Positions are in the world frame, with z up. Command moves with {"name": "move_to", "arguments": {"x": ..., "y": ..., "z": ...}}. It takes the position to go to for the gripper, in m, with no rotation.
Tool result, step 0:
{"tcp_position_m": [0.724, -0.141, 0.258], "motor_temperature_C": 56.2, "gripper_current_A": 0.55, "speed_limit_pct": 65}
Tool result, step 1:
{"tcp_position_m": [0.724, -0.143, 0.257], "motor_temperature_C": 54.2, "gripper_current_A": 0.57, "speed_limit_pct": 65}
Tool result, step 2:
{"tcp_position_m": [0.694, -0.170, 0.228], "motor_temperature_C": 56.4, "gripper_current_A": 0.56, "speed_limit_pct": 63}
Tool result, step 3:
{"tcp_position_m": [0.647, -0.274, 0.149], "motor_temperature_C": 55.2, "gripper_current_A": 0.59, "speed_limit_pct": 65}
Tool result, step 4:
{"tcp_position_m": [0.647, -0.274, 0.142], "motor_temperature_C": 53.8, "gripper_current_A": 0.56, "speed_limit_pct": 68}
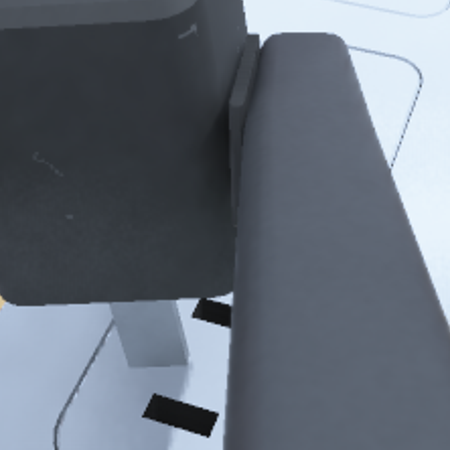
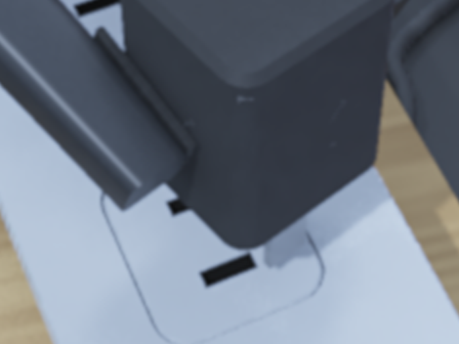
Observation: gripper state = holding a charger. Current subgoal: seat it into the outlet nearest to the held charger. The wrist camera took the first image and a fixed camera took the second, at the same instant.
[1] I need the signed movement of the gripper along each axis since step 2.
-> [-0.047, -0.104, -0.086]
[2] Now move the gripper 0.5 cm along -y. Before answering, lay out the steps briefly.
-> Now at [0.647, -0.274, 0.142]
Move by [0.000, -0.005, 0.000]
x: 0.647 + 0.000 = 0.647
y: -0.274 - 0.005 = -0.279
z: 0.142 + 0.000 = 0.142
Answer: {"name": "move_to", "arguments": {"x": 0.647, "y": -0.279, "z": 0.142}}
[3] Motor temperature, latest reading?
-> 53.8 C
